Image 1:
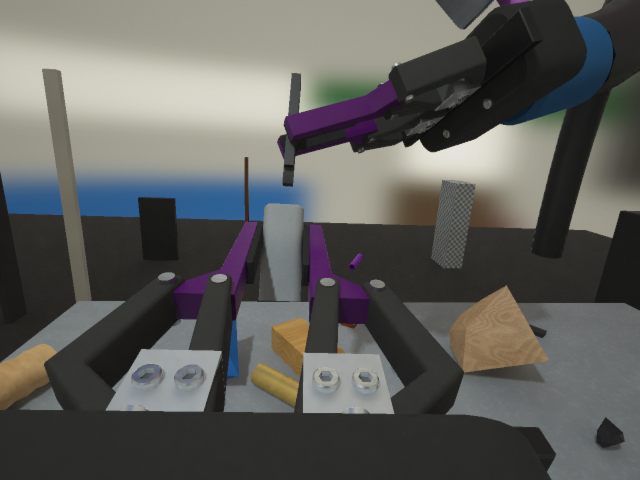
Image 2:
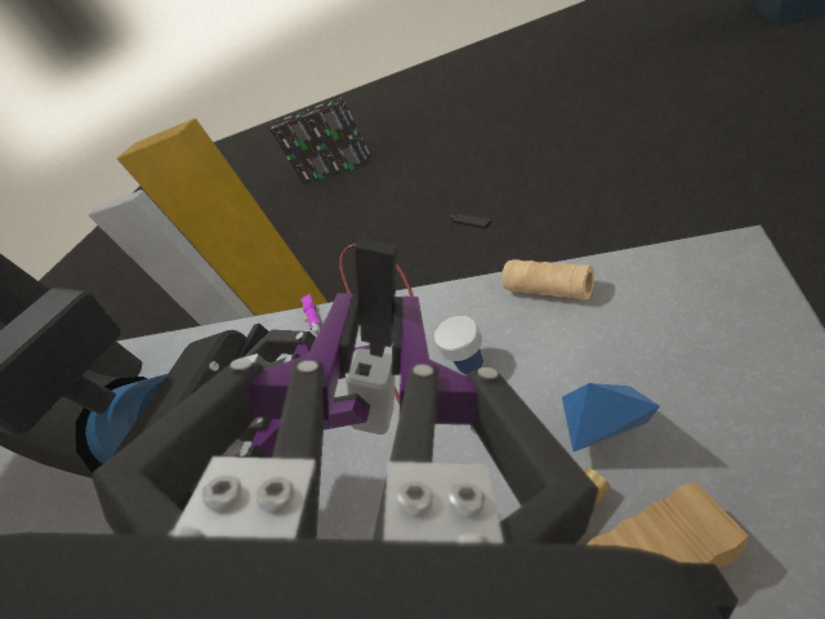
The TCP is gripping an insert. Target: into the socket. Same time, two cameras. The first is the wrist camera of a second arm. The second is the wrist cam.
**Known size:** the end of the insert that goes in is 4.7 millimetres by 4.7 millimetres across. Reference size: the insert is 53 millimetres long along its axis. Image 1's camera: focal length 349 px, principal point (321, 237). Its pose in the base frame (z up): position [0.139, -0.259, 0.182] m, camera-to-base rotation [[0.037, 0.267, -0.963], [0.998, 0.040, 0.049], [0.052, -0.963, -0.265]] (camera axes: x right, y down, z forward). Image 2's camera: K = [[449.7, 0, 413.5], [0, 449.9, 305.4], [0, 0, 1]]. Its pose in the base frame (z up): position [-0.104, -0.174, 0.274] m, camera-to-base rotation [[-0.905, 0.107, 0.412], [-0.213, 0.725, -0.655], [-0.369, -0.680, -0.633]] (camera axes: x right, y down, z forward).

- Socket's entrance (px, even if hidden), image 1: (289, 207)
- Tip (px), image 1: (287, 184)
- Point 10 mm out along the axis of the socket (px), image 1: (290, 185)
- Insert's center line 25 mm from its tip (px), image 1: (291, 134)
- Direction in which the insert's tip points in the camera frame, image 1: [-0.06, 0.98, -0.18]
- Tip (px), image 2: (377, 351)
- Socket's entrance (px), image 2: (363, 369)
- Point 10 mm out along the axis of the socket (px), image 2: (362, 354)
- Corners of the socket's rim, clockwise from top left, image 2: (358, 362), (372, 365), (368, 376), (355, 373)
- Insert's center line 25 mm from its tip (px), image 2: (377, 308)
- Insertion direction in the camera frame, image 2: [-0.06, 0.66, 0.75]
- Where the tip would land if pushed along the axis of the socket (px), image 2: (377, 369)
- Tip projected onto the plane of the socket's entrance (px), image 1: (286, 210)
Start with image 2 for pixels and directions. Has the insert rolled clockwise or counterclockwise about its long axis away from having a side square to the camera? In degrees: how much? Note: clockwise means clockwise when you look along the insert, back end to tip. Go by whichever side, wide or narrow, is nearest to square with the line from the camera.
Can't tell exactly from this view: somewhere between 30.0 degrees clockwise and 0.0 degrees. A closer look or another angle would help.
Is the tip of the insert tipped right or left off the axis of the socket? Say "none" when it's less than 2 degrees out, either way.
none
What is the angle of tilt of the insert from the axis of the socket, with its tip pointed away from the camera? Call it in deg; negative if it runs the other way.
1.8
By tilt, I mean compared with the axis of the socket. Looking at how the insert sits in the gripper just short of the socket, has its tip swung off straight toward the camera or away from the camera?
Its tip has swung 1.8° away from the camera.
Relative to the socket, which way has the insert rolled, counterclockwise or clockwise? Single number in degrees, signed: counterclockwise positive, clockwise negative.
-0.9
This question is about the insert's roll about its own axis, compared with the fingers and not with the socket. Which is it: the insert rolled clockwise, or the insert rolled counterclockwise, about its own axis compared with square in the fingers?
Clockwise
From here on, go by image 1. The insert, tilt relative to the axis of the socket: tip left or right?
Left
